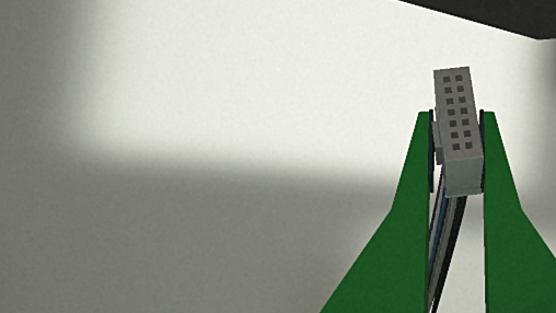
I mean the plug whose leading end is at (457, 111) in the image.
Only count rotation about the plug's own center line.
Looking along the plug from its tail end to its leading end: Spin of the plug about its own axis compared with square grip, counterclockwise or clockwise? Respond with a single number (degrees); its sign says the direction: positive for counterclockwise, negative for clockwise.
-7.4
